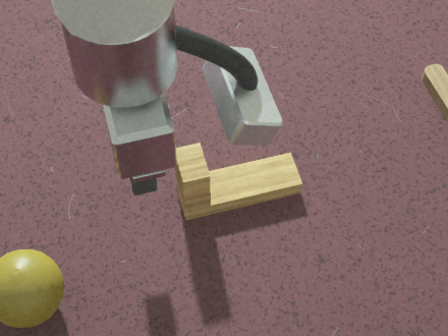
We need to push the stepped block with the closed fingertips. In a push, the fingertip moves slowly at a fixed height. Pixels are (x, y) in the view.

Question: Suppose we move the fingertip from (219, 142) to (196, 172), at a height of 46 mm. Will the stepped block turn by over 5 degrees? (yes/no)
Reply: yes
